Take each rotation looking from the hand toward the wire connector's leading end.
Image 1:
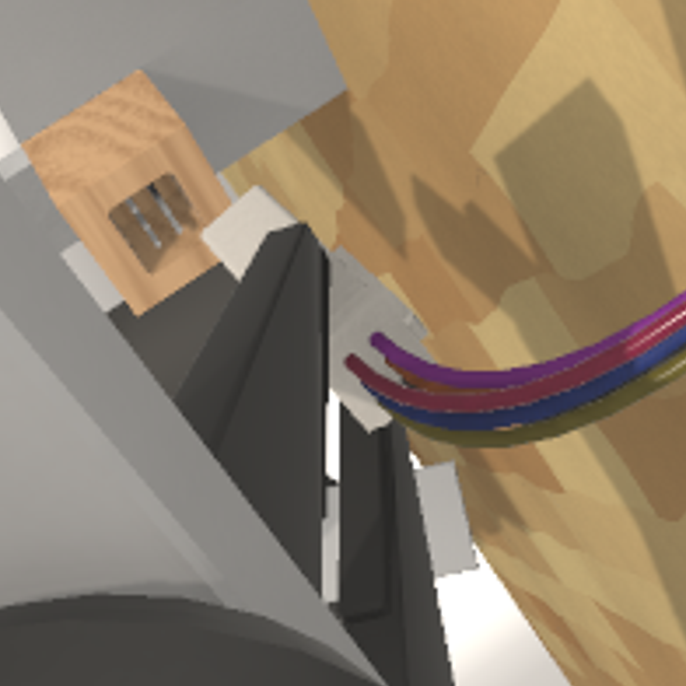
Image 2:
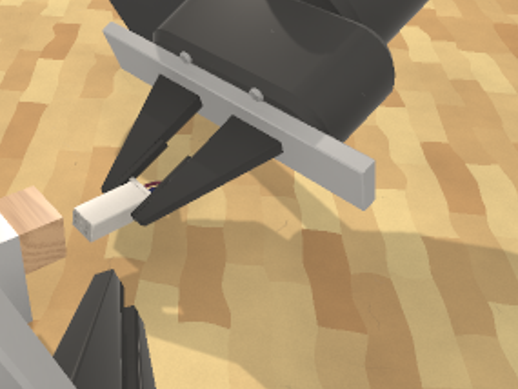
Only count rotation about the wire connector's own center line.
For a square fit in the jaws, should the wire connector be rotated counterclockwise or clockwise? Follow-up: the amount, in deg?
clockwise, 7°
